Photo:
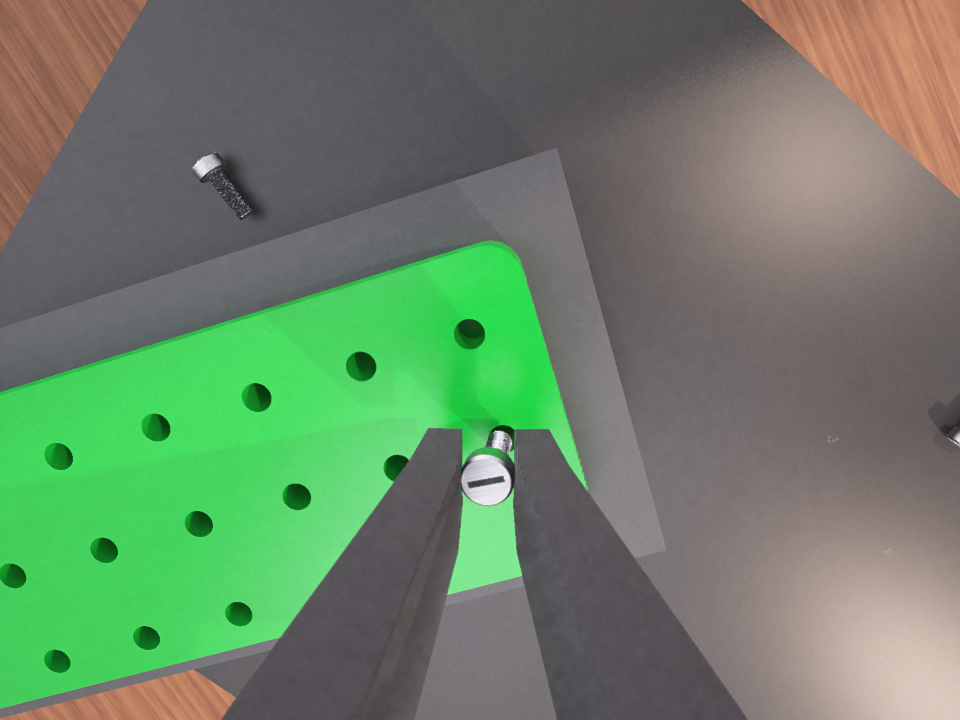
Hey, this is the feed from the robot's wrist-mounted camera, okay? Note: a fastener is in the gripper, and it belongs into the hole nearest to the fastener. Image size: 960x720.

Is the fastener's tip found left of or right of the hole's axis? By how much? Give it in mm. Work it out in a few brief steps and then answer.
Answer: Tip at (499, 441), hole at (503, 439)
Gap along the axis ≈ 1.4 mm
Pushed straight in, it lands at (500, 439)
Its miss has a component of 3.2 px left
Scale that way ≈ 4.12 px/mm
Offset = 3.2 / 4.12 = 0.8 mm
Answer: Left, 0.8 mm

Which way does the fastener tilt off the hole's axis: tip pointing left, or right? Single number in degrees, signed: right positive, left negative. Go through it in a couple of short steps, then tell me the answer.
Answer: Tip at (499, 441)
20 mm back along its center line: (488, 475)
If it were straight, that would be at (497, 475)
The difference has a component of 9.5 px left
At about 4.75 px/mm, that's 9.5 / 4.75 = 2.0 mm
Its rear end leans asin(2.0 / 20) = 6° that way, so its tip points right
Answer: 6
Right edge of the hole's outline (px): (518, 440)
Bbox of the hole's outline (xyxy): [488, 425, 518, 453]
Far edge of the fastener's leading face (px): (499, 453)
